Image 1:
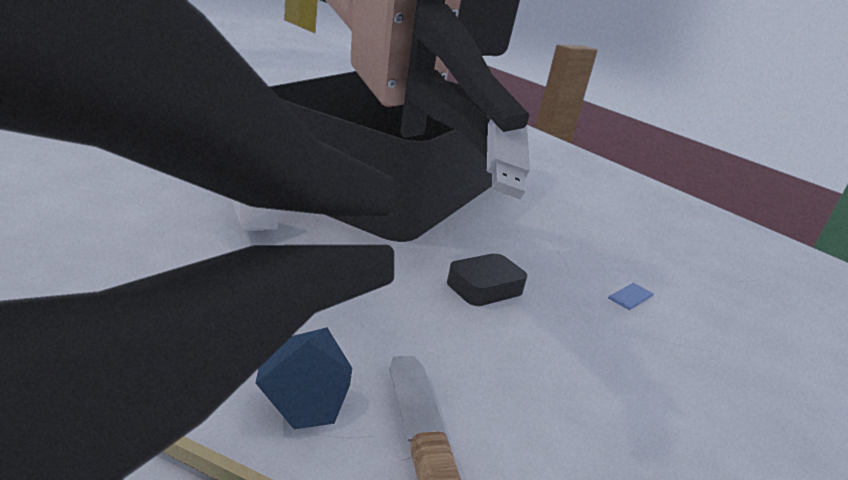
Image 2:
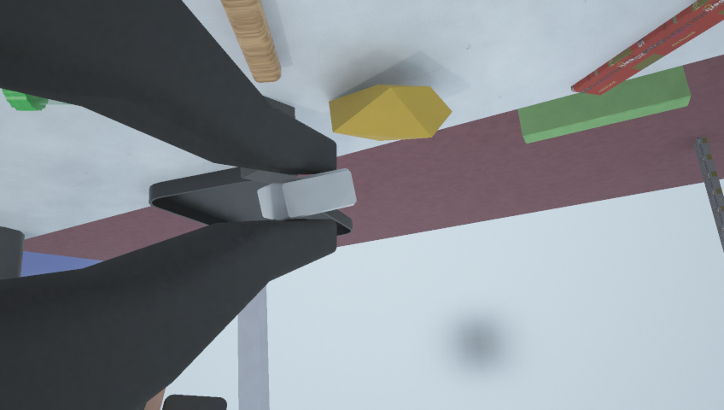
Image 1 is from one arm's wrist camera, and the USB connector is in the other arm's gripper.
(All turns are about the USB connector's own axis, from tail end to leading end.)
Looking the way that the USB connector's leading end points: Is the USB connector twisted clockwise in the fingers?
no
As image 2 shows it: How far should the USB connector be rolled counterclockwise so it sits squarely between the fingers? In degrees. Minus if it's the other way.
-12
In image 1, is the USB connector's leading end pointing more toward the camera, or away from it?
toward
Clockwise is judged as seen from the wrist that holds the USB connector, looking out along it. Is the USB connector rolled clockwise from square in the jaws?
no
